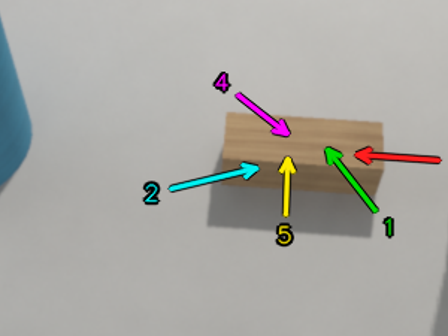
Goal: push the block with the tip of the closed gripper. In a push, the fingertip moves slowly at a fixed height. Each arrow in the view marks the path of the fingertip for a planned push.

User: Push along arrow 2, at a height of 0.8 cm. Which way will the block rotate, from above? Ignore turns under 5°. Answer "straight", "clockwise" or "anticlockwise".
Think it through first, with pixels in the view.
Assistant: The push goes from (171, 188) to (256, 168).
In the view, it goes mostly right.
The center of mass is at (301, 153). Projected to the push's height, it's at (300, 157).
The push's line passes through the center of mass.
Pushing right, through the center of mass, slides it with almost no turn.
Answer: straight
